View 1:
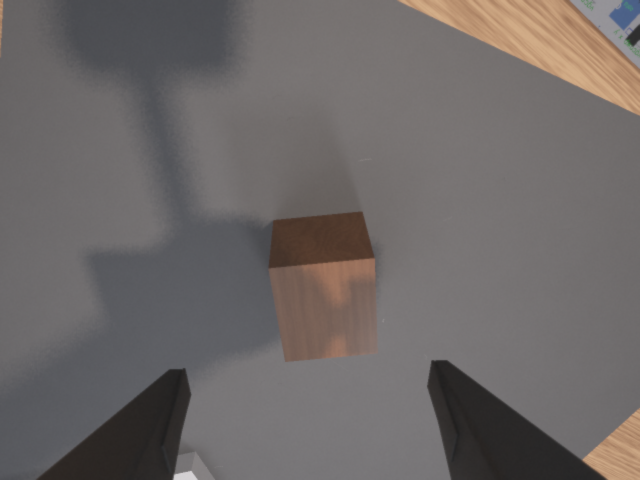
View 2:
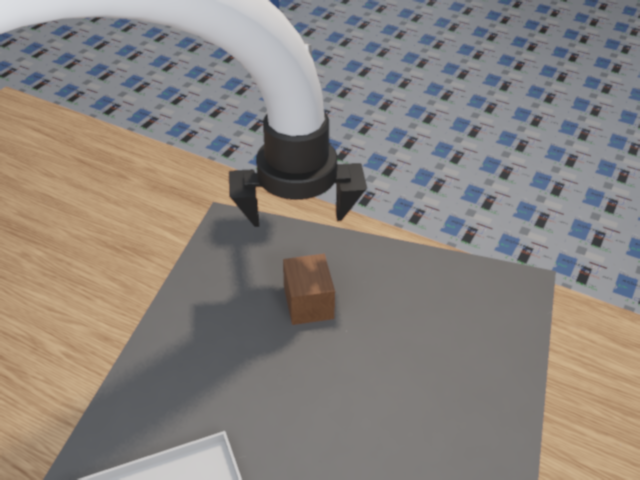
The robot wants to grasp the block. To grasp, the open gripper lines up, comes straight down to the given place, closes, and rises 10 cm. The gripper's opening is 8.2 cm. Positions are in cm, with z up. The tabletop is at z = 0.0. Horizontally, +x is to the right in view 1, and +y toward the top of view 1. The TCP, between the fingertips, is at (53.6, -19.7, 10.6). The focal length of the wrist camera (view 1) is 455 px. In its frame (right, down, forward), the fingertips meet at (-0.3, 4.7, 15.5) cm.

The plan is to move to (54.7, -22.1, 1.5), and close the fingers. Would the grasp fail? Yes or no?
No

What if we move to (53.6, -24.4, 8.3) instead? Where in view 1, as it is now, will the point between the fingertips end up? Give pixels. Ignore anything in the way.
(309, 411)

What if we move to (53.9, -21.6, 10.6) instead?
(319, 413)

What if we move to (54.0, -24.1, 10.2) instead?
(322, 446)

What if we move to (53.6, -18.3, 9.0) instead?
(308, 311)

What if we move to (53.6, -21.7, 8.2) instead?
(309, 363)

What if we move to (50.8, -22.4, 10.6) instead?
(234, 429)

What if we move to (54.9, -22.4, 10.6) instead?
(347, 427)
